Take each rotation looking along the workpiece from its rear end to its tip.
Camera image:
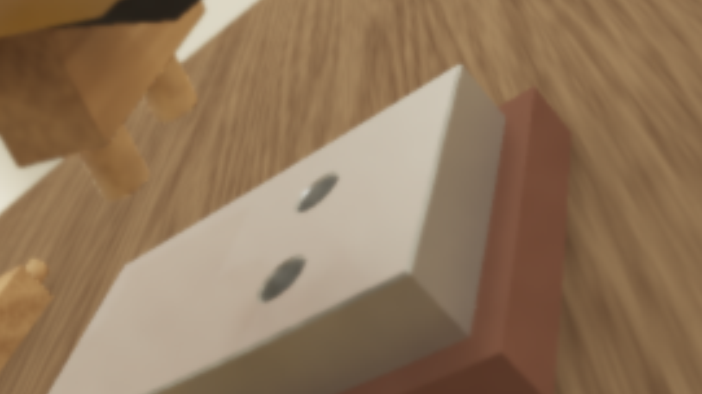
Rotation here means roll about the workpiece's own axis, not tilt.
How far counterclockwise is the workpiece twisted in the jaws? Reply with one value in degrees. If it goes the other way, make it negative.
14.8
